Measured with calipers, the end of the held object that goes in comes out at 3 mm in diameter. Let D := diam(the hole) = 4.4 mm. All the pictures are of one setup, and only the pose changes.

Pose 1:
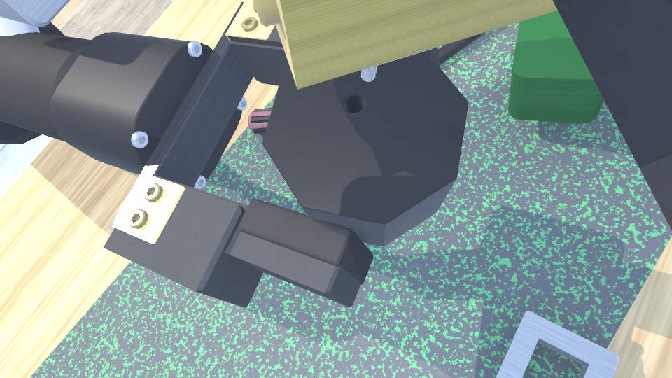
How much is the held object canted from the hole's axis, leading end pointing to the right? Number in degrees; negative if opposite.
-6
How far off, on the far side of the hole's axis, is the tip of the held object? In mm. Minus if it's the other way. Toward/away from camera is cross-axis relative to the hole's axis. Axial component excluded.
2
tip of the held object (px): (368, 75)
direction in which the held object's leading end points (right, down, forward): [0.00, 0.23, 0.97]

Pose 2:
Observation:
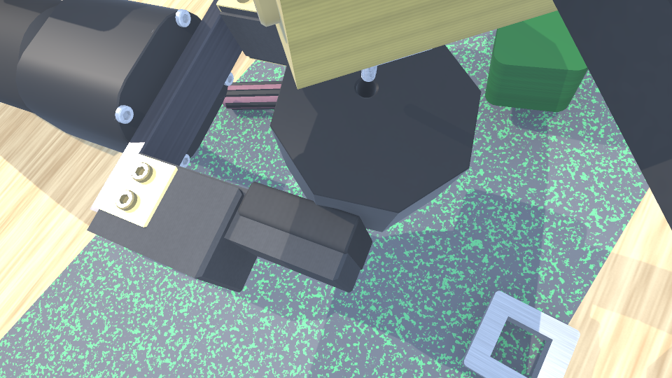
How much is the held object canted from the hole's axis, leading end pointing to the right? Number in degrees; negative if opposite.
0
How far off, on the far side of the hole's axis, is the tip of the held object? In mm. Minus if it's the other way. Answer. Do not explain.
0
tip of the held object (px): (368, 75)
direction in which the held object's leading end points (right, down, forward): [0.00, 0.23, 0.97]

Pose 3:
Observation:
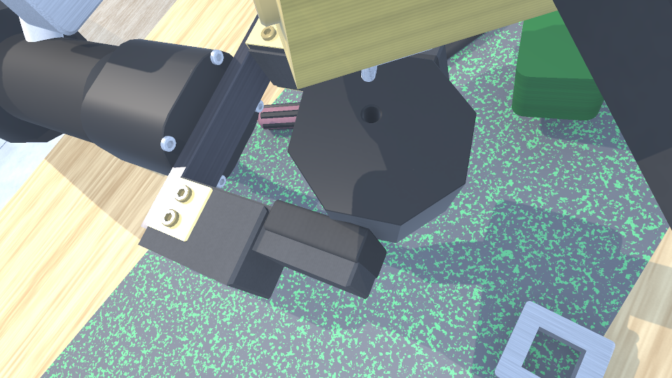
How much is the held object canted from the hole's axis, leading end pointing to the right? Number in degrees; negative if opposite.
-6
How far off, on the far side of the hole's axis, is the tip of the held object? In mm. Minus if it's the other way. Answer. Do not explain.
1
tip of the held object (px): (368, 75)
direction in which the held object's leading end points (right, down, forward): [0.00, 0.23, 0.97]

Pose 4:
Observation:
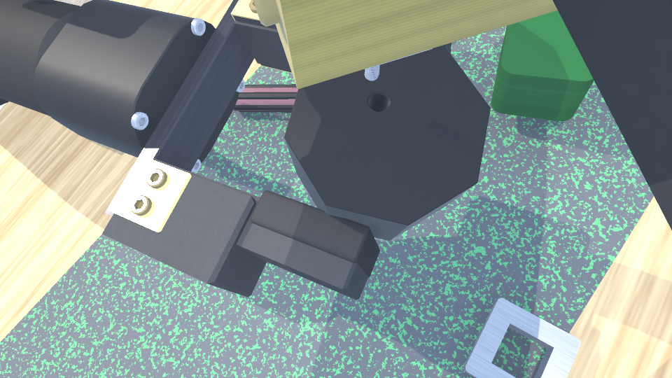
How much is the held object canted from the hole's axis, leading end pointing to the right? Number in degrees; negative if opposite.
2
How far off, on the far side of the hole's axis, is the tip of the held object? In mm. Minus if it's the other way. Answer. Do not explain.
2
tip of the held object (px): (371, 74)
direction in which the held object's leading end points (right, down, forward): [0.05, 0.21, 0.98]

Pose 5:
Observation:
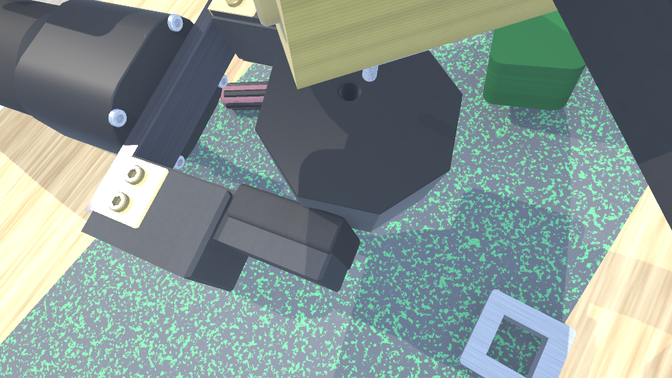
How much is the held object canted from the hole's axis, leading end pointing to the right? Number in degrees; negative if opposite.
0
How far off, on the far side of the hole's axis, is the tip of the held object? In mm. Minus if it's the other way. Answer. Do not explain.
0
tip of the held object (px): (369, 75)
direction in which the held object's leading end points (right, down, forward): [0.02, 0.22, 0.98]

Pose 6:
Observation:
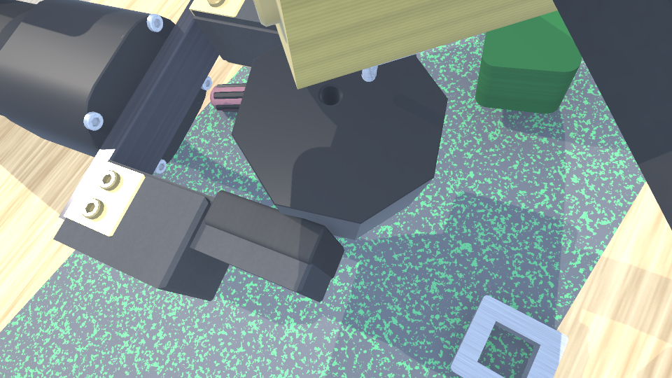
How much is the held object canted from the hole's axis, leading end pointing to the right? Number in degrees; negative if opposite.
0
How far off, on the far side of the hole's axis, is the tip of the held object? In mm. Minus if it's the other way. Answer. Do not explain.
3
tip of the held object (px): (368, 75)
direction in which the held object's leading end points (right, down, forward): [0.01, 0.22, 0.97]

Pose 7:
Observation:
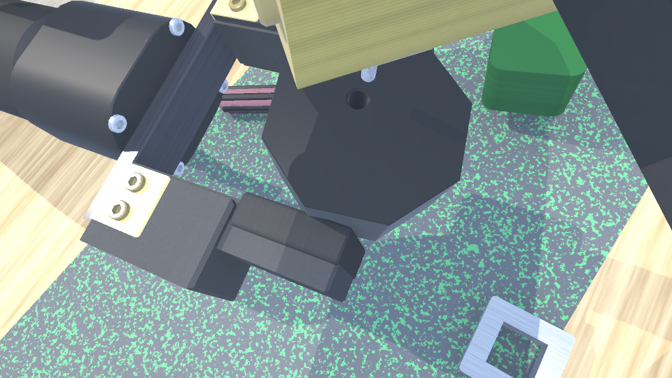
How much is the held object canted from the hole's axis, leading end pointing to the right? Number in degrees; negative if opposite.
0
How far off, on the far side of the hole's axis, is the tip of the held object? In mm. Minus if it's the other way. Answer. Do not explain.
3
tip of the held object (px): (368, 75)
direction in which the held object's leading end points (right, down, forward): [0.00, 0.23, 0.97]

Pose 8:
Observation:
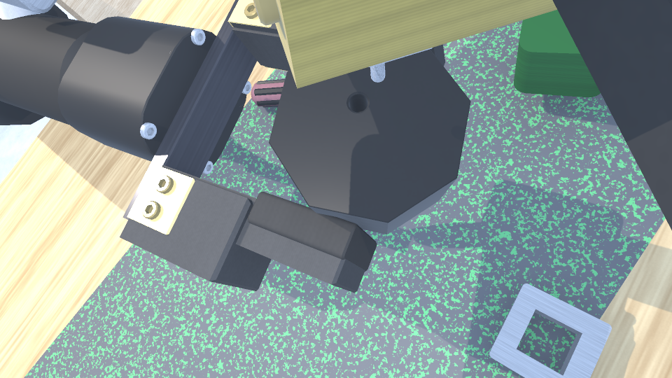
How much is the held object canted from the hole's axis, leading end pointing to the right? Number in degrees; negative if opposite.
1
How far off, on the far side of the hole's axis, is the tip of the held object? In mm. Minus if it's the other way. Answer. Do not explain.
1
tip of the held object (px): (378, 76)
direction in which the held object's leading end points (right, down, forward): [0.13, 0.23, 0.97]
